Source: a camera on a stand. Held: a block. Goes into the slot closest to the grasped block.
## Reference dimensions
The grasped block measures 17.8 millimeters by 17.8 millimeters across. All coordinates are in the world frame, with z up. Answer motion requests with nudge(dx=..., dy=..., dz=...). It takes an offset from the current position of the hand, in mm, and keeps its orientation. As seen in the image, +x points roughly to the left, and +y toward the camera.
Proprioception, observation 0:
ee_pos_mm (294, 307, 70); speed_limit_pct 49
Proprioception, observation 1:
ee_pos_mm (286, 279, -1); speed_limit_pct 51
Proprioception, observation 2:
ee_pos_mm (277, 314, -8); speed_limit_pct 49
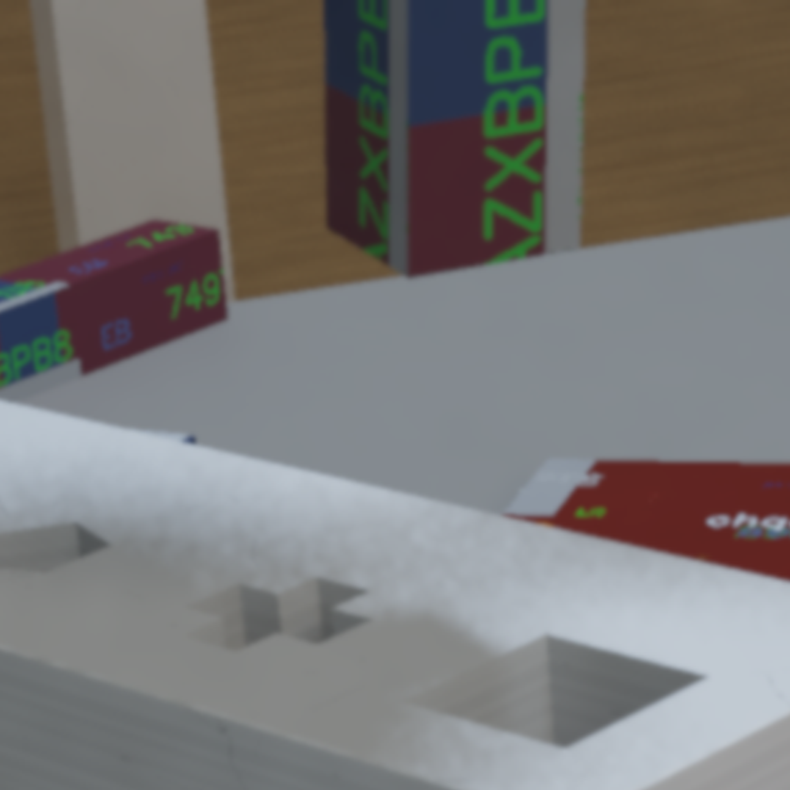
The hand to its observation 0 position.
nudge(dx=17, dy=-7, dz=78)
